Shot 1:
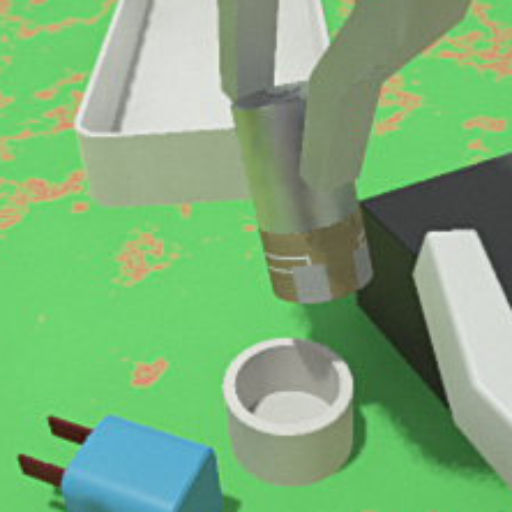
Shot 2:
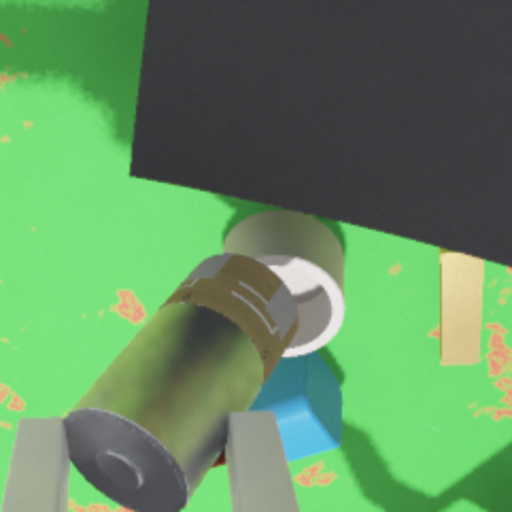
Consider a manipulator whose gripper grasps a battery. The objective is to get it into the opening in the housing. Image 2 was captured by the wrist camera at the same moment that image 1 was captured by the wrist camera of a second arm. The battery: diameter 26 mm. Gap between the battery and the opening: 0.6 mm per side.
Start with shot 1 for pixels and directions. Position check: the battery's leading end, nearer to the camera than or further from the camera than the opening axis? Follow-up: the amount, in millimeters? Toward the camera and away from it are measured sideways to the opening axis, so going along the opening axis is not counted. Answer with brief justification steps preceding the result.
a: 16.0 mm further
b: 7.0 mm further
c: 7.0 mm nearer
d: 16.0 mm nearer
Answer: Shot 1: tip at (322, 281), opening at (287, 382)
Shot 2: tip at (243, 304), opening at (278, 309)
Let g be the gap along the axis, d the offset away from shot 1's camera, and s the offset to the right in shot 1
s ≈ 10.1 mm
In shot 1 it looks 24.9 mm out along the axis: 0.69 g + 0.73 d - 0.03 s = 24.9
In shot 2 it looks -0.3 mm out along the axis: 0.65 g - 0.42 d - 0.63 s = -0.3
Solving: g = 19.6 mm, d = 16.0 mm
Answer: a

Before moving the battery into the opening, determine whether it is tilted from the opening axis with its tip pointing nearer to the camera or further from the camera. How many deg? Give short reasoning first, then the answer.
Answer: If it were straight, the battery would be seen about 50° from end-on
It's seen about 67° from end-on
Its back end leans 67 - 50 = 17° further from the camera, so its tip points nearer to the camera
Answer: nearer, 17°

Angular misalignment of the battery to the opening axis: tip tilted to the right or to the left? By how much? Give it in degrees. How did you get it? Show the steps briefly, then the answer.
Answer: Tip at (322, 281)
50 mm back along its center line: (282, 92)
If it were straight, that would be at (317, 107)
The difference has a component of 34.4 px to the left
At about 4.36 px/mm, that's 34.4 / 4.36 = 7.9 mm
Its back end leans asin(7.9 / 50) = 9° that way, so its tip points to the right
Answer: right, 9°

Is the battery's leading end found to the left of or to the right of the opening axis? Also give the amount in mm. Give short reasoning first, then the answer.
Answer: Tip at (322, 281), opening at (287, 382)
Gap along the axis ≈ 19.8 mm
Pushed straight in, it lands at (323, 338)
Its miss has a component of 38.4 px to the right
Scale that way ≈ 3.81 px/mm
Offset = 38.4 / 3.81 = 10.1 mm
Answer: right, 10.1 mm
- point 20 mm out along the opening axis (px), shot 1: (283, 324)
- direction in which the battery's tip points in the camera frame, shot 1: [0.24, 0.93, 0.28]
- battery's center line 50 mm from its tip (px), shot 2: (121, 466)
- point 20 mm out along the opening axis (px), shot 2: (272, 365)
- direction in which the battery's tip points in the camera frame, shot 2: [0.48, -0.63, 0.61]
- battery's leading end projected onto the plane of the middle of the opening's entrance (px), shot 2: (251, 250)
